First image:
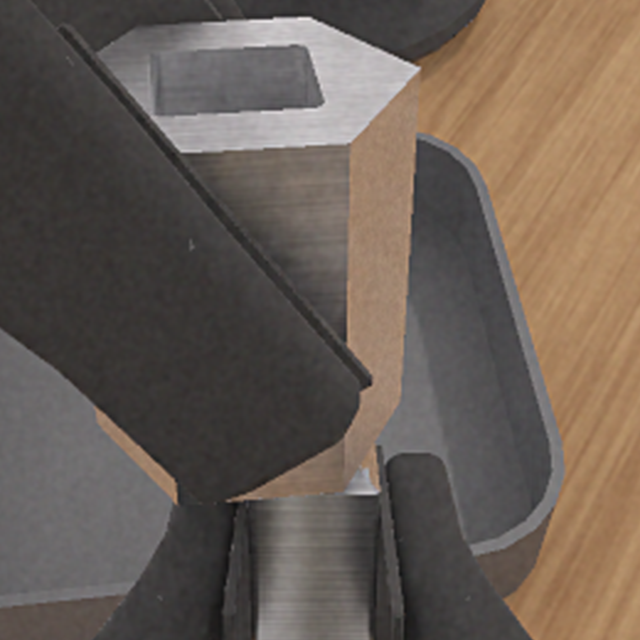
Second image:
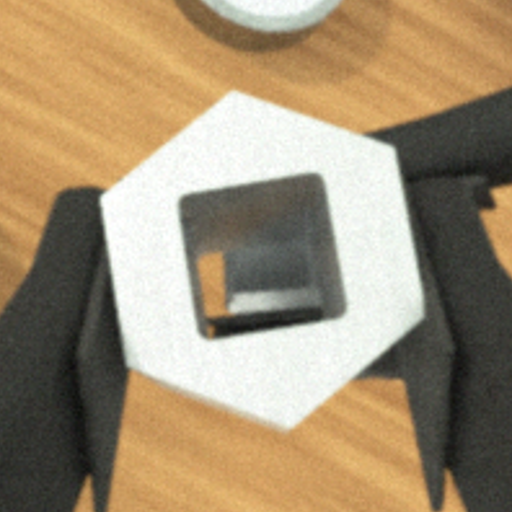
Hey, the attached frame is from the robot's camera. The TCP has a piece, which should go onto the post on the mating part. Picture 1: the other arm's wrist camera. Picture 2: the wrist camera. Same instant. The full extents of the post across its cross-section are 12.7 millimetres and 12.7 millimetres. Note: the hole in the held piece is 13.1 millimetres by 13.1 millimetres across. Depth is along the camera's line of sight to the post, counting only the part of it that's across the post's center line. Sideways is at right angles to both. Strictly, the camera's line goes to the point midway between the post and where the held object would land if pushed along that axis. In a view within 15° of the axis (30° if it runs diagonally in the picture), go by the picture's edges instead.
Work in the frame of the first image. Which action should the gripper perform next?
Tilt the piece's rear end 14° further from the camera, pivoting on its leading end. Twist it 7° clockwise, as seen from its rear end. Shift the piece 6.2 mm to the right and 0.5 mm nearer to the camera. Then guide it straight on.
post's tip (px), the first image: (313, 448)
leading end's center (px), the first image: (250, 414)
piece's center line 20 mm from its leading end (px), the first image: (240, 229)
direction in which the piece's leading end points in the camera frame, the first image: [0.01, 0.74, 0.68]
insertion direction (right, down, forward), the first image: [0.00, 0.88, 0.47]
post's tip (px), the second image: (270, 253)
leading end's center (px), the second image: (262, 303)
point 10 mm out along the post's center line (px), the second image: (247, 239)
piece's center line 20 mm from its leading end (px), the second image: (262, 277)
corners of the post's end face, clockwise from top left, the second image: (225, 214), (311, 205), (316, 294), (229, 301)
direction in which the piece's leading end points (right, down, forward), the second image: [0.04, 0.15, 0.99]
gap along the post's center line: 3.5 mm
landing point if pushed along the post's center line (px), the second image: (270, 306)
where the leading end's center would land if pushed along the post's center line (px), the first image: (251, 447)
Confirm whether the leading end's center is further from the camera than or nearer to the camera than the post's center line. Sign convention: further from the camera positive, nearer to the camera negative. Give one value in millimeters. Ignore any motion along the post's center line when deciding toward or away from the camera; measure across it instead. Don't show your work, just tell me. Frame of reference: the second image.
-3.1
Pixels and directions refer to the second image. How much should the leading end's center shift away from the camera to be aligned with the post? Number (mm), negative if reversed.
3.1
